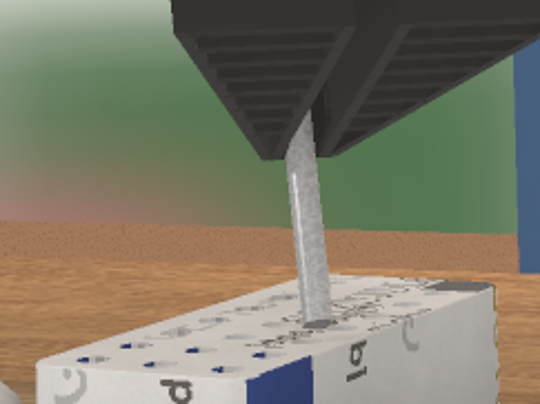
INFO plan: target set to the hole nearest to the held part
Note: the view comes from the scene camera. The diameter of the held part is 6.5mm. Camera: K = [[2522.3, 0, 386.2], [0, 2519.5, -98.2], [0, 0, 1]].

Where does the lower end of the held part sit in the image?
[318, 324]

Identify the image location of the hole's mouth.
[306, 341]

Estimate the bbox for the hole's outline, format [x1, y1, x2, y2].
[289, 338, 322, 344]

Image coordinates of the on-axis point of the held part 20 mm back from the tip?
[308, 235]

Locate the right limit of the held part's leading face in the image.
[333, 322]

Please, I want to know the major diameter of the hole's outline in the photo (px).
33

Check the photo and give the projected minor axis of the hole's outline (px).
6

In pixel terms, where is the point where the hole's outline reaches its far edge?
[305, 338]

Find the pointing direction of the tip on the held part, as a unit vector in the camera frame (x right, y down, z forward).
[0.11, 0.89, -0.44]

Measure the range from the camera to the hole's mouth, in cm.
54.7 cm

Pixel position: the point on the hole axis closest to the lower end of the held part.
[305, 325]

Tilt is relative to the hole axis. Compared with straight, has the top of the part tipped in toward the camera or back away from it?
It has tipped 27 degrees back away from the camera.

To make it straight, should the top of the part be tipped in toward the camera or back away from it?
It should be tipped 27 degrees in toward the camera.

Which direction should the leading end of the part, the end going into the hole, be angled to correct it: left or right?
left

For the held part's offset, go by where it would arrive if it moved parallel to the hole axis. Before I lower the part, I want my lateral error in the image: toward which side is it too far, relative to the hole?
The right.

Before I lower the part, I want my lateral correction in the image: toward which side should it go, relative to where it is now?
The left.

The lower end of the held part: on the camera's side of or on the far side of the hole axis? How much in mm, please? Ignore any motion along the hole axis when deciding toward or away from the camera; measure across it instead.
Hard to tell from this view: probably between 8 mm to the camera's side and 4 mm to the far side. I'd look again from closer, or from another side.
